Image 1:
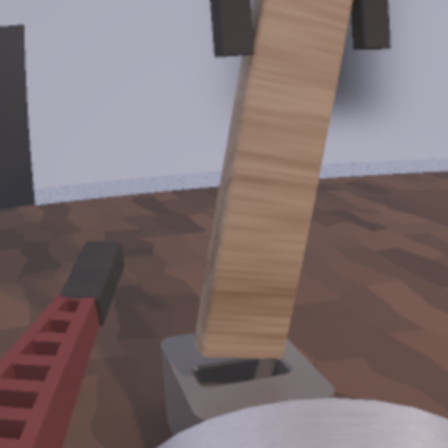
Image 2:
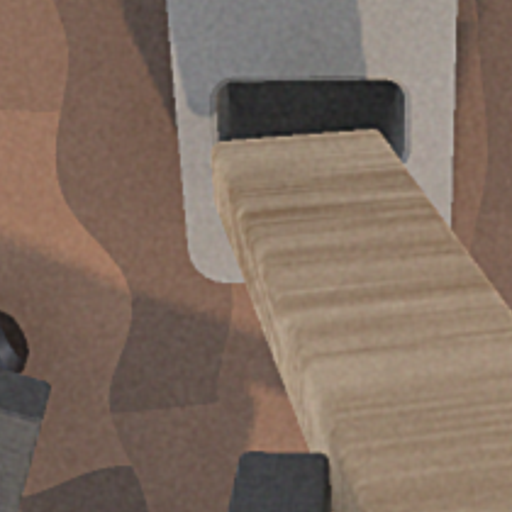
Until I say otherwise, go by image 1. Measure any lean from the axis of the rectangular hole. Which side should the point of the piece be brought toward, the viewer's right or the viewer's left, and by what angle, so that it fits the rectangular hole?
The viewer's right, 11°

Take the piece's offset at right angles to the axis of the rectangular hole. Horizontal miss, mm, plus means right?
-0.8 mm

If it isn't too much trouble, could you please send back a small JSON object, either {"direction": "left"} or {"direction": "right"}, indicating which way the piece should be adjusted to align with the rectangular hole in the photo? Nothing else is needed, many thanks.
{"direction": "right"}

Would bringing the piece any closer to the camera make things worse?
Yes

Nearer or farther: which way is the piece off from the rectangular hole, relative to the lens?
Nearer

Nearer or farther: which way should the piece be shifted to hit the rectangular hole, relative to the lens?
Farther

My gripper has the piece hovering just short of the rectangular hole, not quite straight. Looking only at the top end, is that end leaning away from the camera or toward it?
Away from the camera.

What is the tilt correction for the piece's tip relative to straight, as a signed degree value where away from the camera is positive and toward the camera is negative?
+3°

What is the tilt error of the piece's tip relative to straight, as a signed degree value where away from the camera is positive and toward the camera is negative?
-3°
